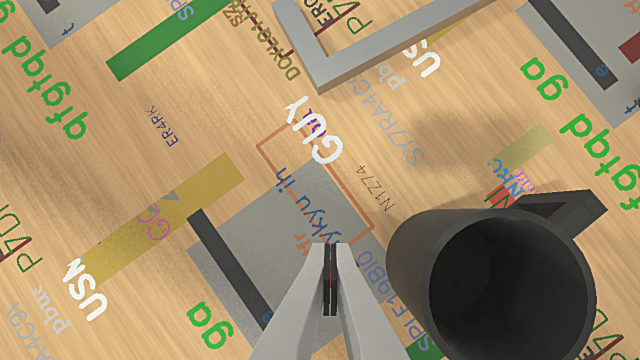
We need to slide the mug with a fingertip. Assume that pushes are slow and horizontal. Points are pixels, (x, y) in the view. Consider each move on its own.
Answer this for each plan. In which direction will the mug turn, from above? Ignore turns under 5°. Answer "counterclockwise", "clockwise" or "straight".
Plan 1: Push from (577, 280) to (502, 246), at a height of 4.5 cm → counterclockwise
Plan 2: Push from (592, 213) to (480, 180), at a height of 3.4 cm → counterclockwise
